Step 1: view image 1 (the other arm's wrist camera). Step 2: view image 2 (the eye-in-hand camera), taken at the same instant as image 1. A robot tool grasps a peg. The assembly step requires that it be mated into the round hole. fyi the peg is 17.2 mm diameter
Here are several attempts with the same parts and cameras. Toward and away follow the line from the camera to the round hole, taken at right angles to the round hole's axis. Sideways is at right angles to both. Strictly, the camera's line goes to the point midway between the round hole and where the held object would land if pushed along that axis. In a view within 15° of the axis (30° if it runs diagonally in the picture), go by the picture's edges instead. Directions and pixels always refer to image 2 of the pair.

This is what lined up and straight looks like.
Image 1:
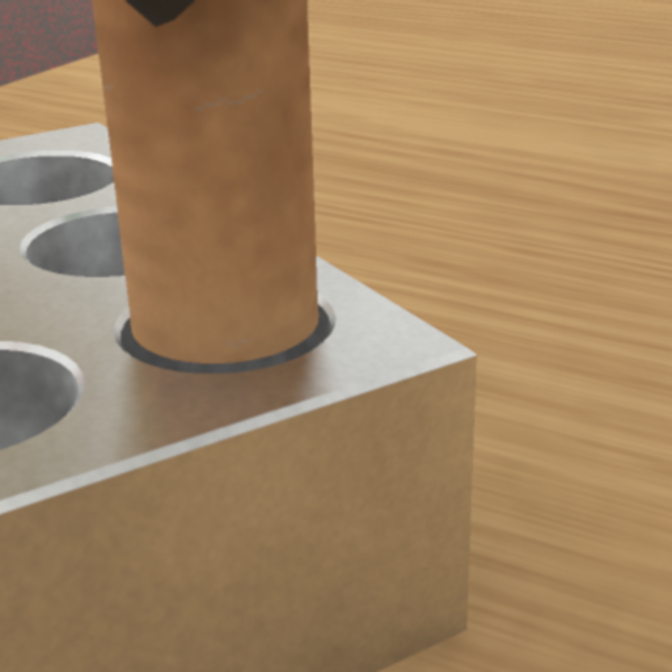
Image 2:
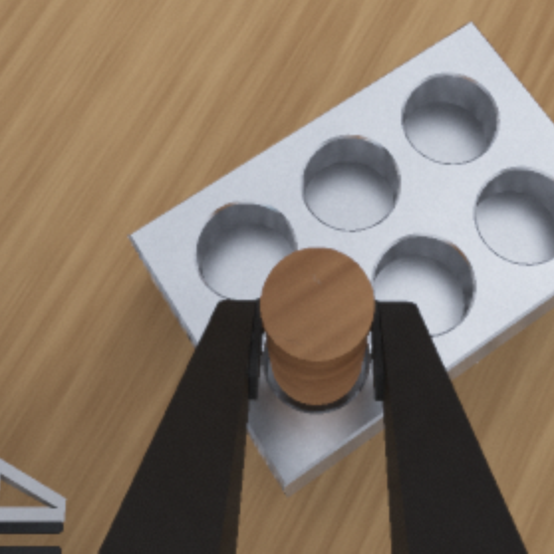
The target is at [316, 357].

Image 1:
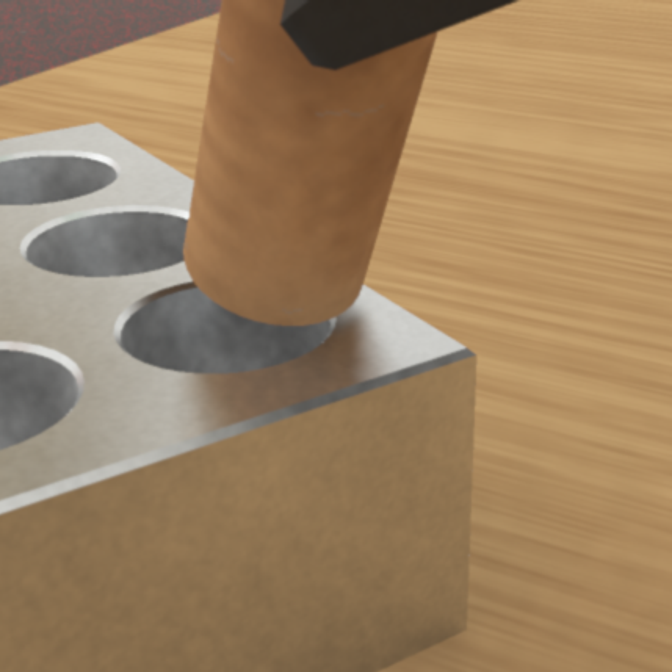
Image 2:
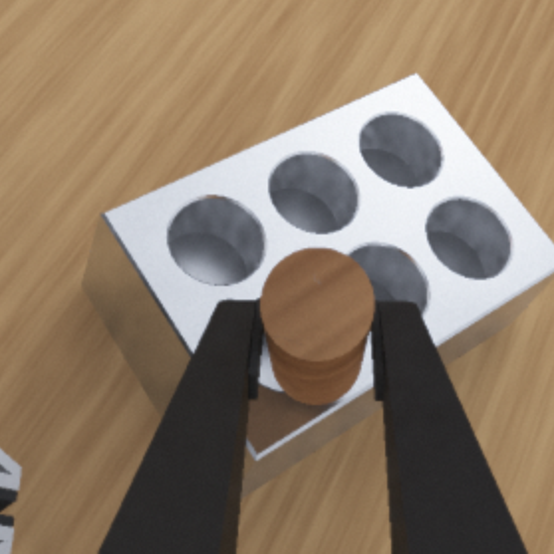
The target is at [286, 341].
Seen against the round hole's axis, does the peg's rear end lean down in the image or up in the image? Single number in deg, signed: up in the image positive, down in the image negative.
-14
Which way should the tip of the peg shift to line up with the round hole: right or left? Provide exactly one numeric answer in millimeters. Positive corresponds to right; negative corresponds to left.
-5.0
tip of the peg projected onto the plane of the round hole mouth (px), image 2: [311, 365]
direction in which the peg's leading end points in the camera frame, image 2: [-0.02, 0.41, 0.91]

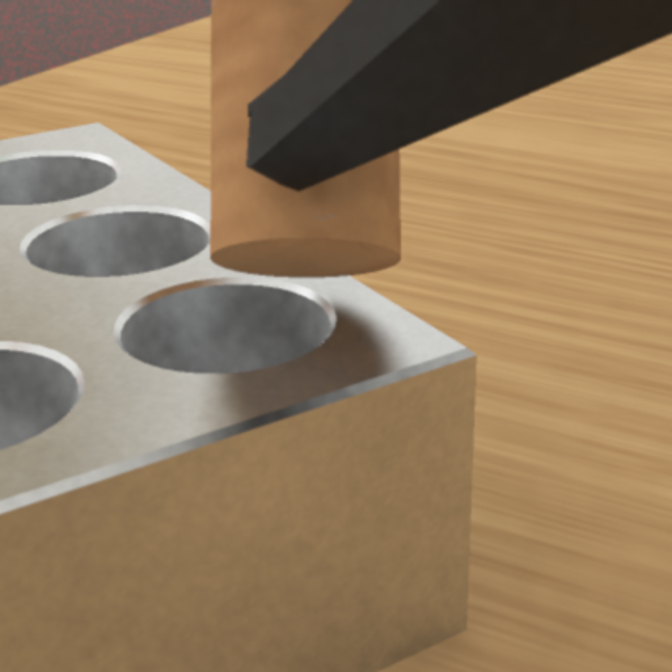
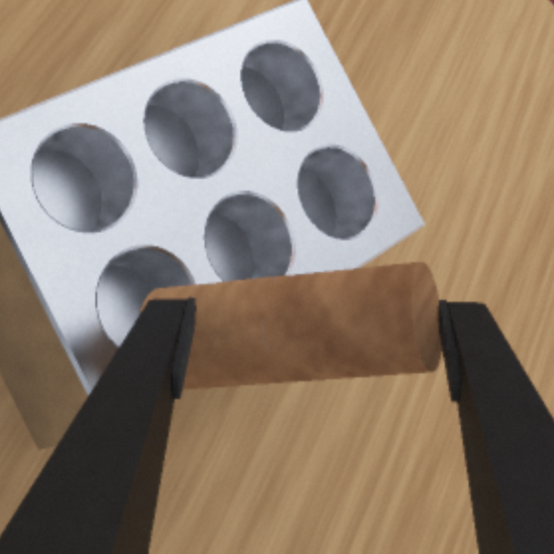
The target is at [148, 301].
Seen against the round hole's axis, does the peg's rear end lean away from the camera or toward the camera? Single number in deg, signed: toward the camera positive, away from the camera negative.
-32
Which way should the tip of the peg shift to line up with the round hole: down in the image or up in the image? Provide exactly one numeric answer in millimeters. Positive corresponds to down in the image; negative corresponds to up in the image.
-7.0
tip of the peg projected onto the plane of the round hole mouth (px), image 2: [146, 344]
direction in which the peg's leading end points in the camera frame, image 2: [-0.94, 0.15, 0.32]

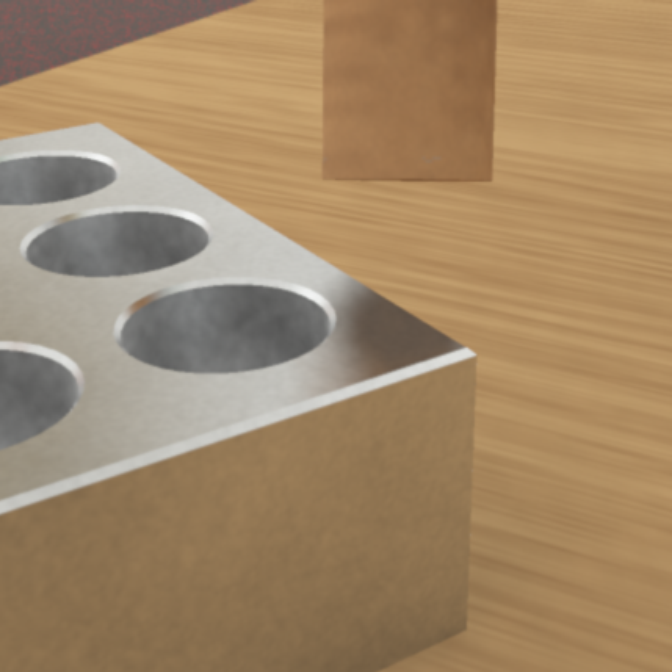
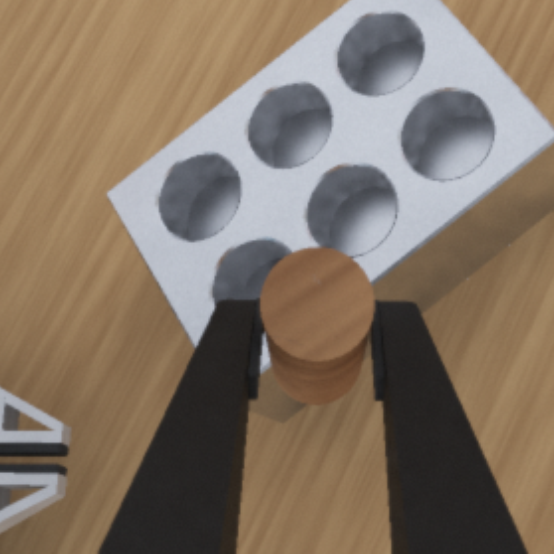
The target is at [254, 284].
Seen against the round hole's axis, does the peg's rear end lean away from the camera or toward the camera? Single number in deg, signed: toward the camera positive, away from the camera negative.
18
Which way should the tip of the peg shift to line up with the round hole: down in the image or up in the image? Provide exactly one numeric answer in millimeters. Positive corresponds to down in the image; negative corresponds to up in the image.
-6.1
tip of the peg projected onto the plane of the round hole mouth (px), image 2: [330, 365]
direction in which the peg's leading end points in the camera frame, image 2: [-0.02, 0.41, 0.91]

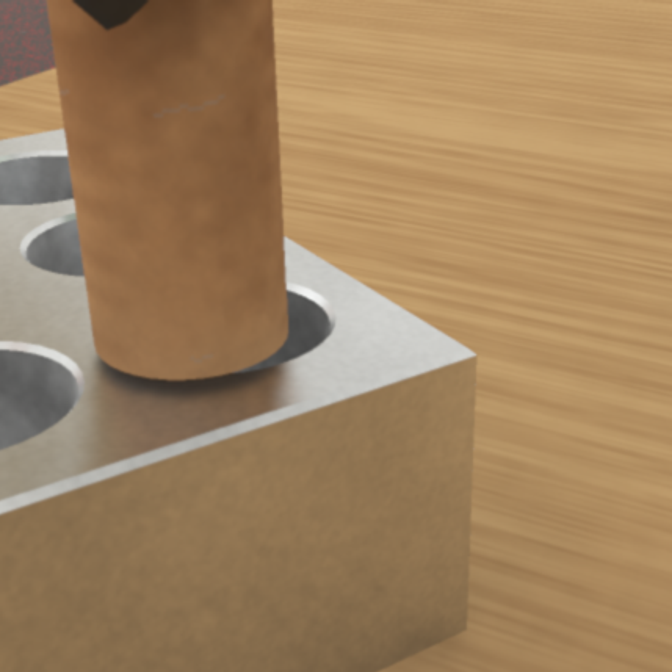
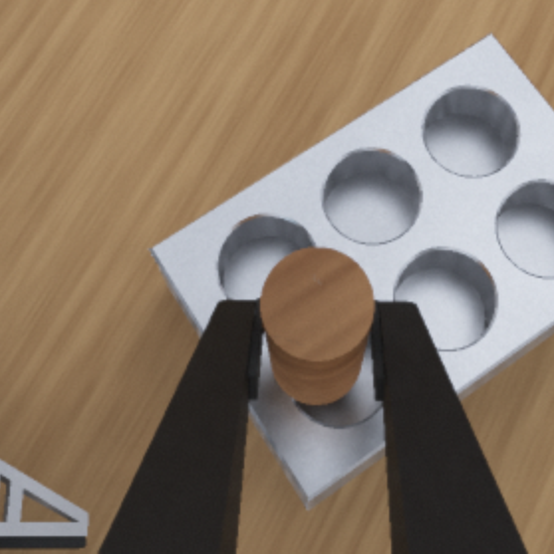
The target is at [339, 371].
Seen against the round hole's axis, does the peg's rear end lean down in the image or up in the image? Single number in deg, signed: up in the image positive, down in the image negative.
0
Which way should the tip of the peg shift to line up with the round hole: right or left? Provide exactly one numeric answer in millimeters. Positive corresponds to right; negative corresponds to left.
4.3
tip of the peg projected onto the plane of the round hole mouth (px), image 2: [316, 358]
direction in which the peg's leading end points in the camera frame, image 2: [-0.02, 0.41, 0.91]

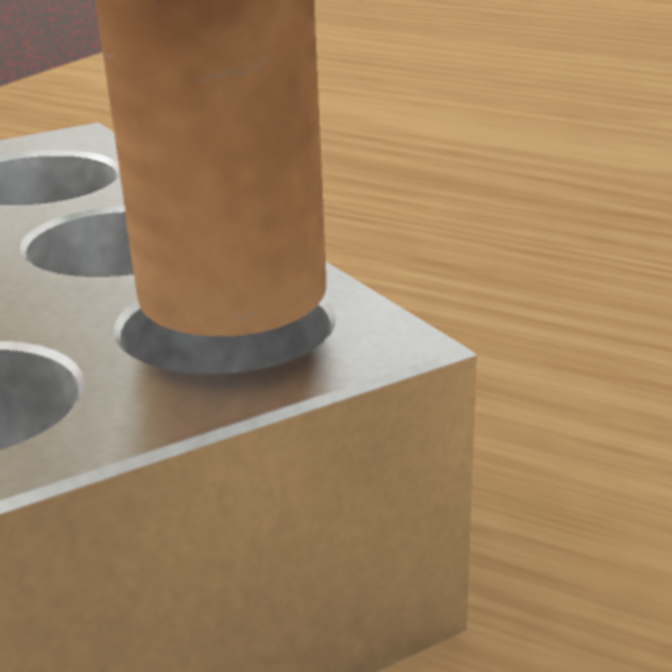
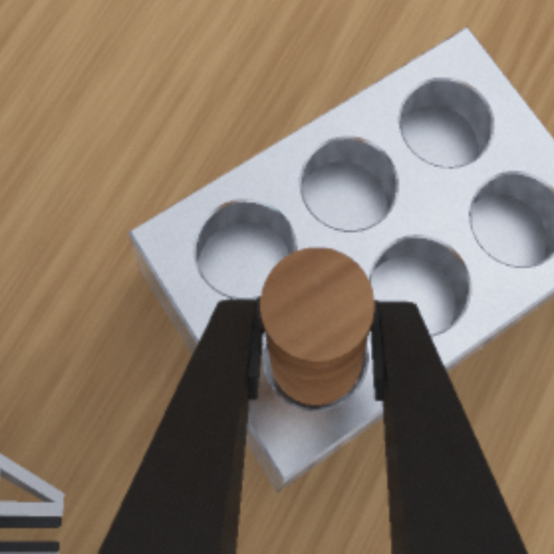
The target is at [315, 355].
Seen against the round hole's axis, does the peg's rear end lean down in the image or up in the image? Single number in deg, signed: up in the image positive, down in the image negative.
0
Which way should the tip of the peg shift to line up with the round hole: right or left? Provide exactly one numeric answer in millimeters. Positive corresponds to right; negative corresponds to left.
0.1
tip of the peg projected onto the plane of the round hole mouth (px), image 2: [315, 360]
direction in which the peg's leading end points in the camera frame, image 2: [-0.02, 0.41, 0.91]
